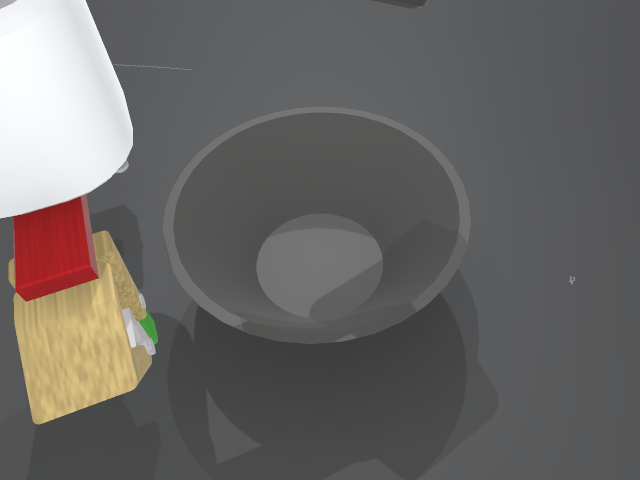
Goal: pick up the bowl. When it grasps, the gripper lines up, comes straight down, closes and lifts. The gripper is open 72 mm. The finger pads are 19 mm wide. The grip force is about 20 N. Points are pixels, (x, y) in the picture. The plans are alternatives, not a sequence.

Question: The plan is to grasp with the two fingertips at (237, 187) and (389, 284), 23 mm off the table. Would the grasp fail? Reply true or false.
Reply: true

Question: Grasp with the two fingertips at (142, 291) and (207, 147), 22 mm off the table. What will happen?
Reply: It slips out as the fingers close.
